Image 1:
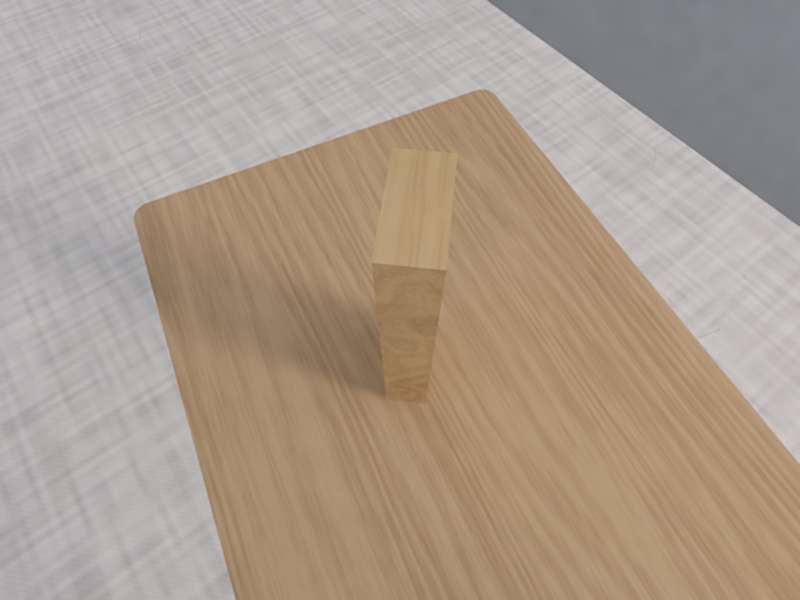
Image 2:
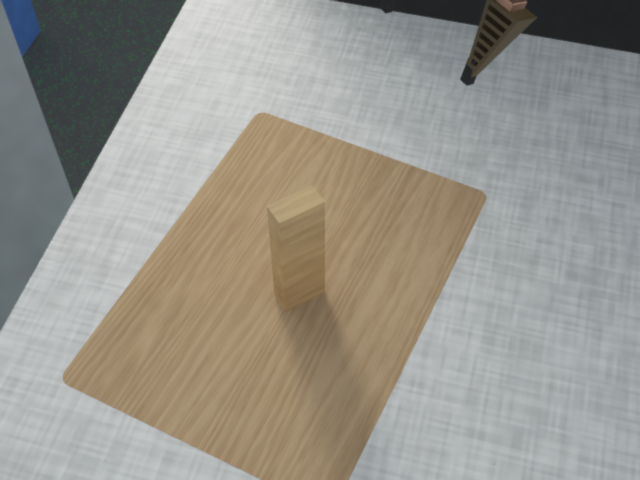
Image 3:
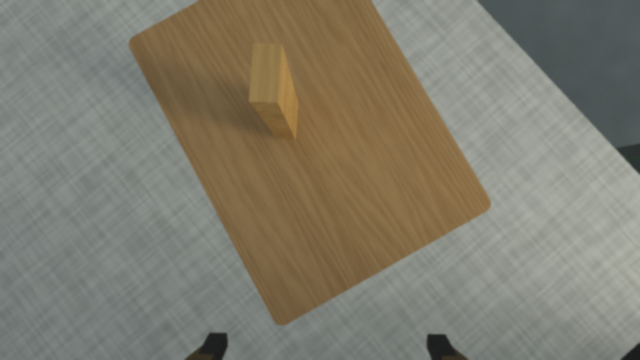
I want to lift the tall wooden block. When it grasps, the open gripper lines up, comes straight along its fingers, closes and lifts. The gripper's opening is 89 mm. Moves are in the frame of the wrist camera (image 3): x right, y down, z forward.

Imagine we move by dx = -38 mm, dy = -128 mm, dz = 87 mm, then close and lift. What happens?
It's held firmly, and lifts cleanly.

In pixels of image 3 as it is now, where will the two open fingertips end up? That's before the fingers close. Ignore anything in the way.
(209, 101) and (333, 101)

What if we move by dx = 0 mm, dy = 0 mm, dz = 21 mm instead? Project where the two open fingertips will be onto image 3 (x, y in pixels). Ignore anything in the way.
(239, 319) and (413, 320)

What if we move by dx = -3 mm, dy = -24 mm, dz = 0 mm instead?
(220, 286) and (418, 287)
